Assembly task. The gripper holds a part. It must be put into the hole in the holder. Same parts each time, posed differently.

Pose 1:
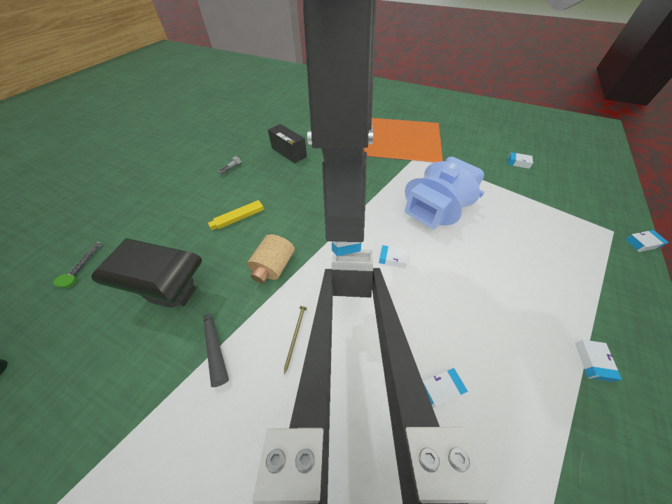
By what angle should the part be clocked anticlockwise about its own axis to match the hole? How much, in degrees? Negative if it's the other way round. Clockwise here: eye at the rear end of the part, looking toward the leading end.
-31.5
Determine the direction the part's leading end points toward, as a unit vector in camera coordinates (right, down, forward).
[-0.04, 0.88, 0.48]
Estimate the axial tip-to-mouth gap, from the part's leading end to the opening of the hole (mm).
3.9

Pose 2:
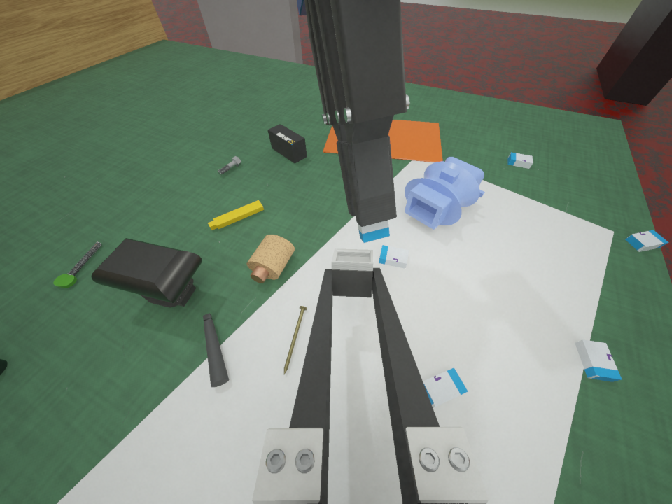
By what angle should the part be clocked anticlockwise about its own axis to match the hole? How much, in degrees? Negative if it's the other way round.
-18.2
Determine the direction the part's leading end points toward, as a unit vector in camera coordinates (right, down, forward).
[0.19, 0.87, 0.46]
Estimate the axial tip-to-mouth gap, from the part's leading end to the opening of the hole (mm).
12.1

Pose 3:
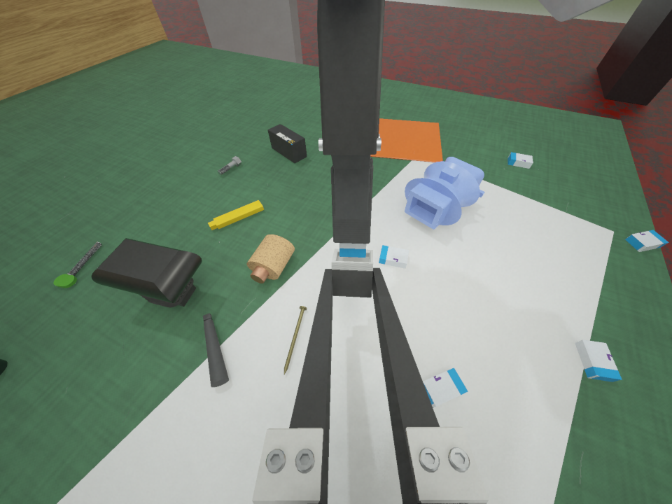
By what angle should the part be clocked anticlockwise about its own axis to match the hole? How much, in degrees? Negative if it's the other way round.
0.0
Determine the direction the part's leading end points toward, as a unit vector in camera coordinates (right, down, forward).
[0.02, 0.87, 0.49]
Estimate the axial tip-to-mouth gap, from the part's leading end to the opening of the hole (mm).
1.0

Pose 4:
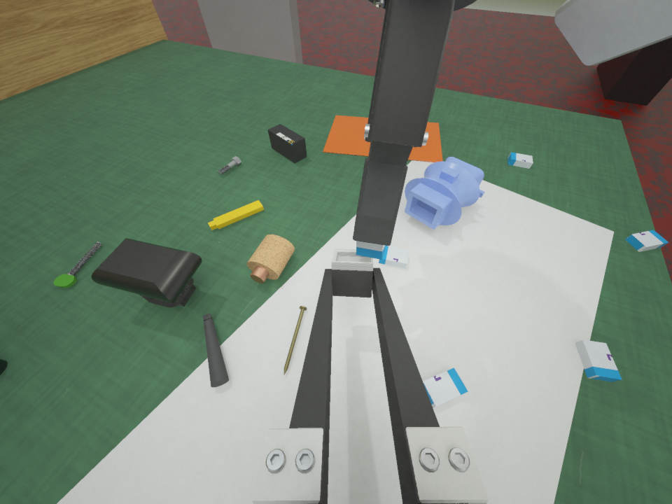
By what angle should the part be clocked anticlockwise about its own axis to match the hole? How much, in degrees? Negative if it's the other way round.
14.9
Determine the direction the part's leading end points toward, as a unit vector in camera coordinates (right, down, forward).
[0.03, 0.82, 0.57]
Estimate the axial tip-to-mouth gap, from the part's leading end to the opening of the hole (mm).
1.5

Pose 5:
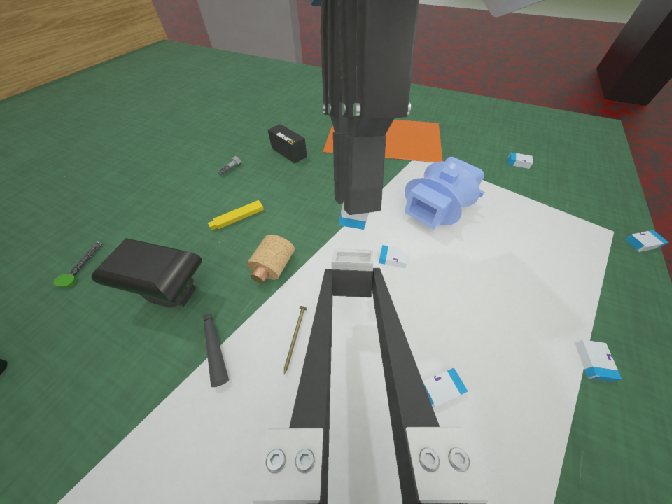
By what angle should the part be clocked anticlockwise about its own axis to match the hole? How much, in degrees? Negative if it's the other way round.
-9.3
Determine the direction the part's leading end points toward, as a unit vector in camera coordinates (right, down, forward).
[-0.21, 0.83, 0.51]
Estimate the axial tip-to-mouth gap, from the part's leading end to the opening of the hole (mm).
12.8

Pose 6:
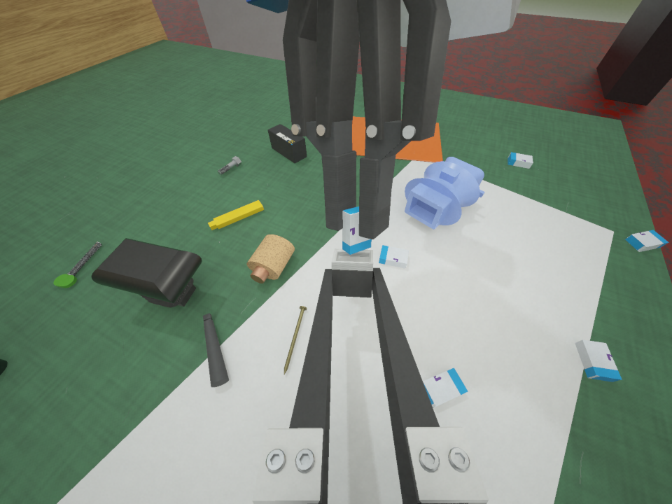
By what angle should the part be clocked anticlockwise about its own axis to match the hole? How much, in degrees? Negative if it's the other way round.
-39.0
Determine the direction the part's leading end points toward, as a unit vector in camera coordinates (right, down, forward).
[0.02, 0.87, 0.49]
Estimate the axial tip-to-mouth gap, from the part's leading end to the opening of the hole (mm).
4.6

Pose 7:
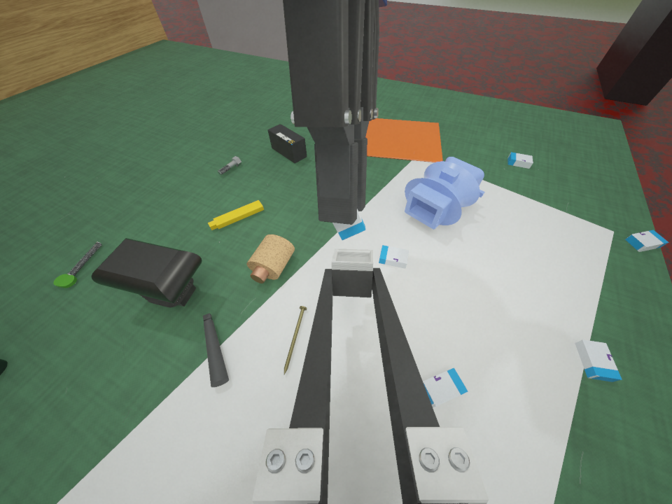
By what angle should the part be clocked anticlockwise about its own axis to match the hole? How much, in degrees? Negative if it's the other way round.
-4.6
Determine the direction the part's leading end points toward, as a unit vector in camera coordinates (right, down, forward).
[0.45, 0.80, 0.40]
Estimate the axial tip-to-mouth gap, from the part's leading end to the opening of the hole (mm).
11.3

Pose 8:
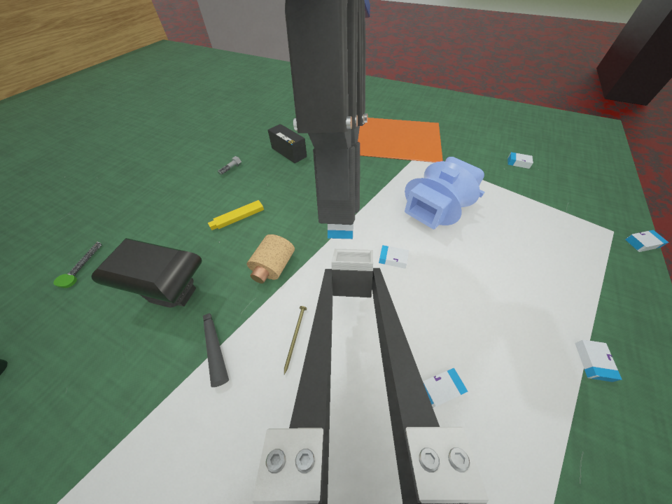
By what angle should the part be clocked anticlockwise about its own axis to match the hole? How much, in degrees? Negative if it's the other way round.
-2.2
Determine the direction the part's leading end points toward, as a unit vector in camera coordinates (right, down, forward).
[-0.01, 0.86, 0.51]
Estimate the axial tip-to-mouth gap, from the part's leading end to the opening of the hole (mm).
7.5
